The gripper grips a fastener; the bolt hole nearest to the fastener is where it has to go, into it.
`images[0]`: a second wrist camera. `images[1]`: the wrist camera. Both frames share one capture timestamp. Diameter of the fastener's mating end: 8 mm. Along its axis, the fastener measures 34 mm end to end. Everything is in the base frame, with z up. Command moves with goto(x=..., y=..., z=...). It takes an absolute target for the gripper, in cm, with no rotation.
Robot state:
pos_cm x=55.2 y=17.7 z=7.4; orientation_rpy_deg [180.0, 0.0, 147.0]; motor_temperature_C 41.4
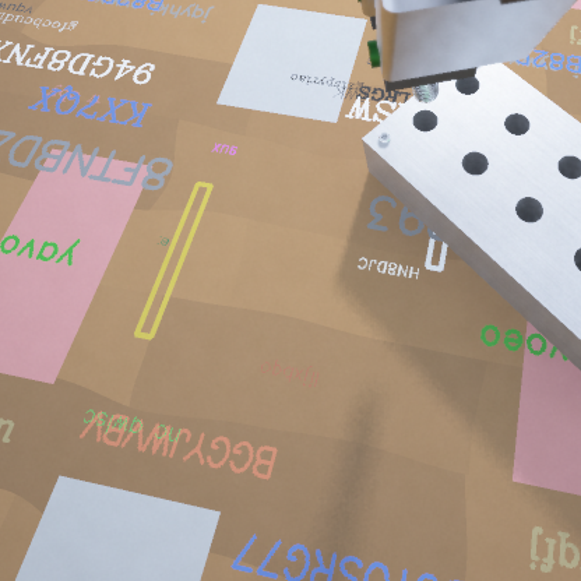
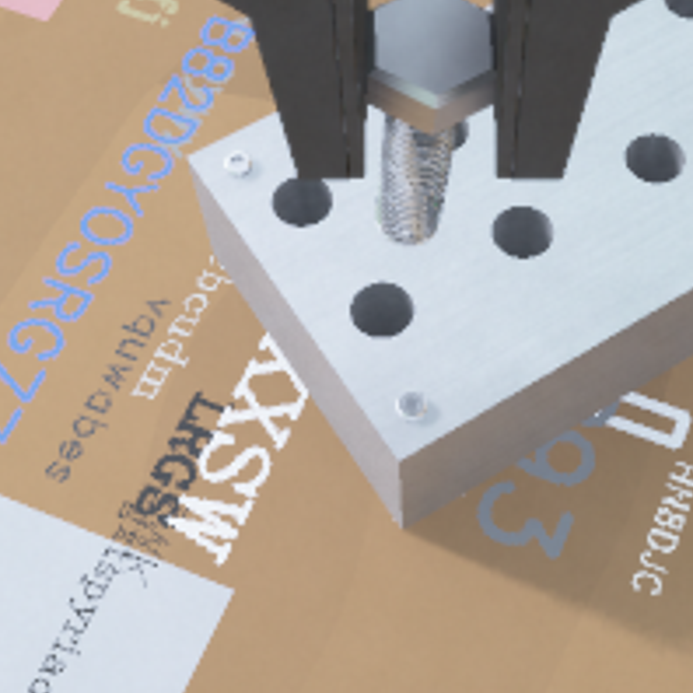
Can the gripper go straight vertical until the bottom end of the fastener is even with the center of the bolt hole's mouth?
goto(x=55.2, y=17.7, z=5.1)
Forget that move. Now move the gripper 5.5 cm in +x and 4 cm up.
goto(x=60.7, y=17.7, z=11.4)
